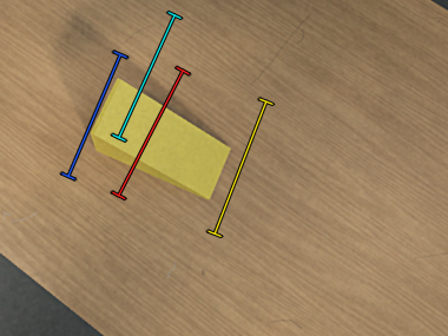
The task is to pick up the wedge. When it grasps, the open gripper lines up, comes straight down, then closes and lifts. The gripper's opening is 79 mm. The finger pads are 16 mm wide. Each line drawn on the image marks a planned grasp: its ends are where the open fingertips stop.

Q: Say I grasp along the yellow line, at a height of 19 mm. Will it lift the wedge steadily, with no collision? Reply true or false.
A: false
